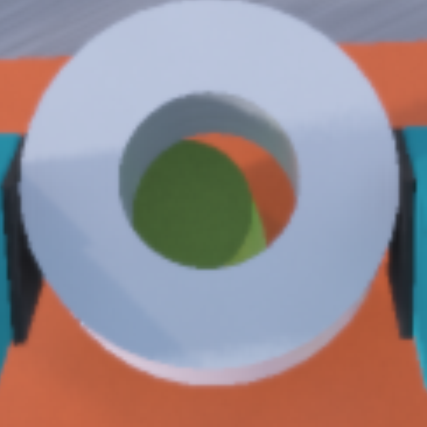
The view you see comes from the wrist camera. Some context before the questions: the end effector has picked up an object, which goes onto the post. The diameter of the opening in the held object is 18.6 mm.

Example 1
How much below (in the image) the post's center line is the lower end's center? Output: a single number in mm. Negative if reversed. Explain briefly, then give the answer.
Lower end at [214, 213], post at [181, 209]
Gap along the axis ≈ 1.5 mm
Pushed straight on, it lands at [215, 215]
Its miss has a component of 6.6 px toward the bottom of the picture
Scale that way ≈ 8.73 px/mm
Offset = 6.6 / 8.73 = 0.8 mm
=> 0.8
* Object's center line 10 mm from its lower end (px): [211, 195]
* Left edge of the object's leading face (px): [43, 213]
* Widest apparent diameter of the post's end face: 142 px
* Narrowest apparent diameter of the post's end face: 139 px
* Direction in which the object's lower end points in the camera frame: [0.02, 0.21, 0.98]
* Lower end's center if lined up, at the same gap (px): [180, 207]
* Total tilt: 4°
